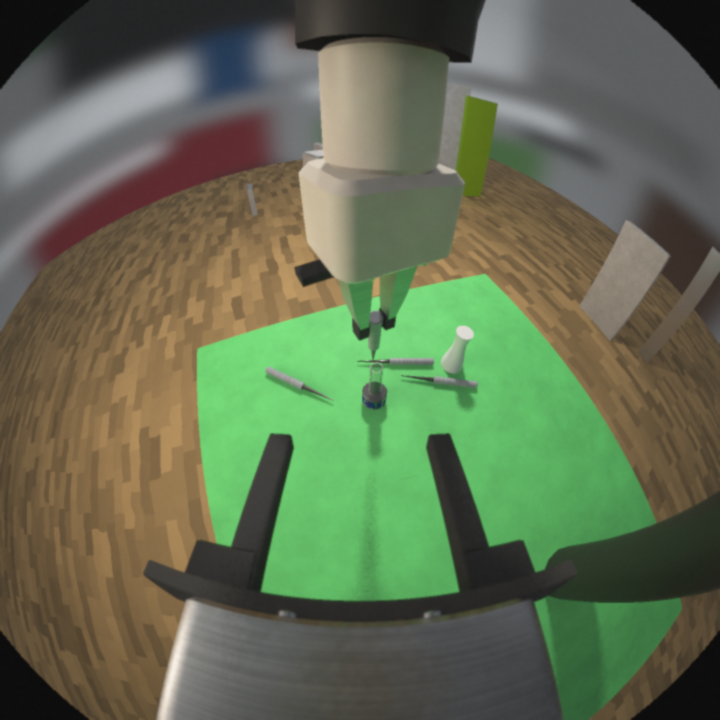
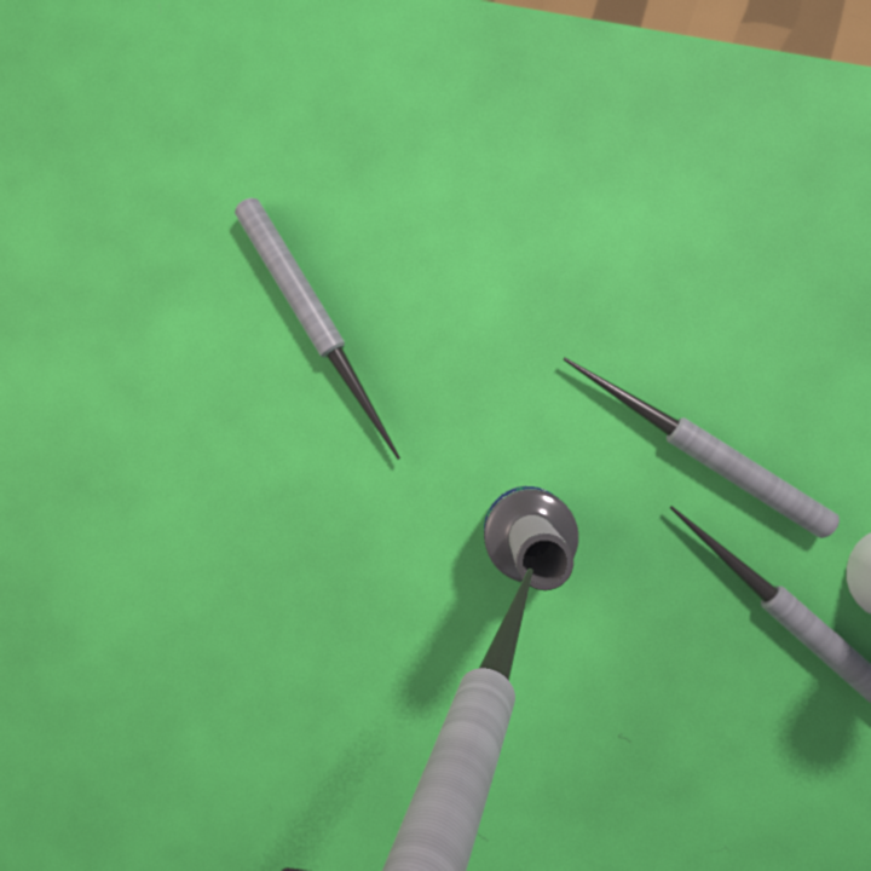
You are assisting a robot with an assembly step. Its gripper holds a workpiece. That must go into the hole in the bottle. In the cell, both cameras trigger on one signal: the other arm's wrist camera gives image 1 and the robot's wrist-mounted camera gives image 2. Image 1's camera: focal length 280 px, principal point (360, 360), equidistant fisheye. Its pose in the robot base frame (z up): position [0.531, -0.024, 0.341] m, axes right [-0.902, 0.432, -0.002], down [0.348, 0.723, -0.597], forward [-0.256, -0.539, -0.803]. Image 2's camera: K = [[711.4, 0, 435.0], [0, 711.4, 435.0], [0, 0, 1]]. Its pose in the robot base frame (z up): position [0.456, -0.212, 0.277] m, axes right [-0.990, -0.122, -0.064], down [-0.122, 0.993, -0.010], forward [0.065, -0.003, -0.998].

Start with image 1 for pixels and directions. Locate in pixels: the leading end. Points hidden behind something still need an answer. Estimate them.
(372, 359)
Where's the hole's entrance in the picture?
(376, 367)
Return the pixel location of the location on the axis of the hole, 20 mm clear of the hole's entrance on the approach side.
(377, 356)
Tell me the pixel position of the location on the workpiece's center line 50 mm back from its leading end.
(373, 345)
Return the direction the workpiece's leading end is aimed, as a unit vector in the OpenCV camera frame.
[0.03, 0.25, 0.97]
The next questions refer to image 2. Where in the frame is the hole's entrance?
(544, 562)
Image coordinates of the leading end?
(530, 570)
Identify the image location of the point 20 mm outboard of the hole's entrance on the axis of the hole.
(552, 575)
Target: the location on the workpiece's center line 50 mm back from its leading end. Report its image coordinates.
(486, 695)
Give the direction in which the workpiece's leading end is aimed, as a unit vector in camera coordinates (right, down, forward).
[0.29, -0.29, 0.91]
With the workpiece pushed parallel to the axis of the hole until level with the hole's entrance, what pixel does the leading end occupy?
(525, 558)
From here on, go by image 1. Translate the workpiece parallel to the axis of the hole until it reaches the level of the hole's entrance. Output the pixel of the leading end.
(372, 369)
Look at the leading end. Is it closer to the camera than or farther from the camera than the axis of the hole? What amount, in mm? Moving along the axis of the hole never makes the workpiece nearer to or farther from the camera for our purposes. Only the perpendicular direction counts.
Closer, 2.5 mm
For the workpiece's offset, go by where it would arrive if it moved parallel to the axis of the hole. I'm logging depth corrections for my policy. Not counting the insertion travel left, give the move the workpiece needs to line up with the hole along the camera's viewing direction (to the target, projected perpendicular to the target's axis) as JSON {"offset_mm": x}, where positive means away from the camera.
{"offset_mm": 2.5}
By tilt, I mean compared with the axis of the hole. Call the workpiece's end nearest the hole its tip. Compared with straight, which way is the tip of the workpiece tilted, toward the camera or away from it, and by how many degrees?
Away from the camera, 22°
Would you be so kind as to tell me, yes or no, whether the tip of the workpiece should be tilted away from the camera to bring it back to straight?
No
